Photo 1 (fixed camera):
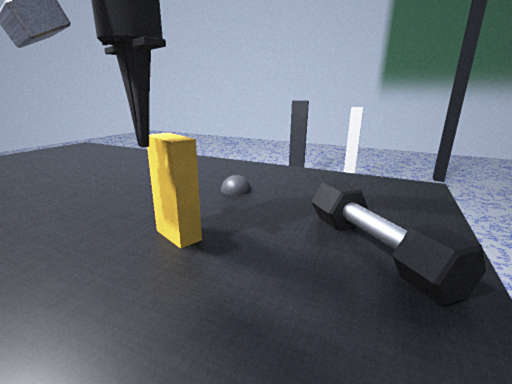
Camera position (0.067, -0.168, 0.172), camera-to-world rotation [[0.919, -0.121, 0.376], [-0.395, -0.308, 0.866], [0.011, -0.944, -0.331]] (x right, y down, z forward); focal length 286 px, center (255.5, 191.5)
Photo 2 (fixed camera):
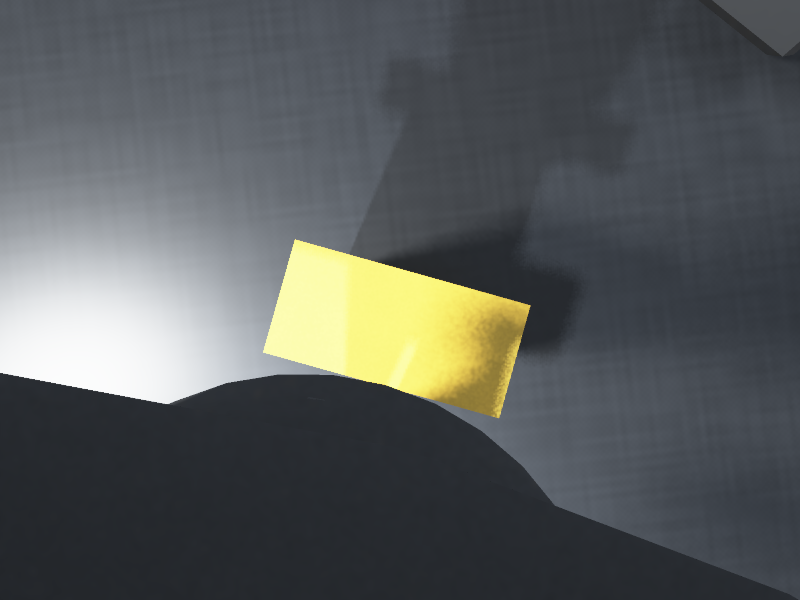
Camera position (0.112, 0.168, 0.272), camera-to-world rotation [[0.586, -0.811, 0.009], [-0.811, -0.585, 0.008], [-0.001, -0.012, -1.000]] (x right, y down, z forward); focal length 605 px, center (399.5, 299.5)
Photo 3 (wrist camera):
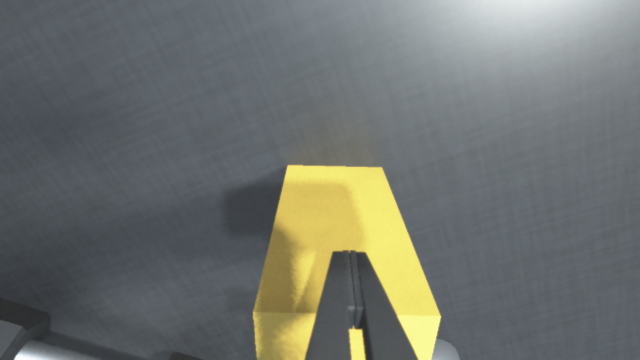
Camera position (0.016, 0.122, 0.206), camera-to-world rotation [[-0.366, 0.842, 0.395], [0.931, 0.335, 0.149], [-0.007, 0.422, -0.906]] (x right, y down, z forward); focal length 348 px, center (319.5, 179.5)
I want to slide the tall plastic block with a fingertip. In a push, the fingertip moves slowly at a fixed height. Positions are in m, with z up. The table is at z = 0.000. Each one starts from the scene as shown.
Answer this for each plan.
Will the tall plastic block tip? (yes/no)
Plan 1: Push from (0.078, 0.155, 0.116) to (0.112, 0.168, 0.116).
yes
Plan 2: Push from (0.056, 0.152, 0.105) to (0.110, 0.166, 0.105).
yes
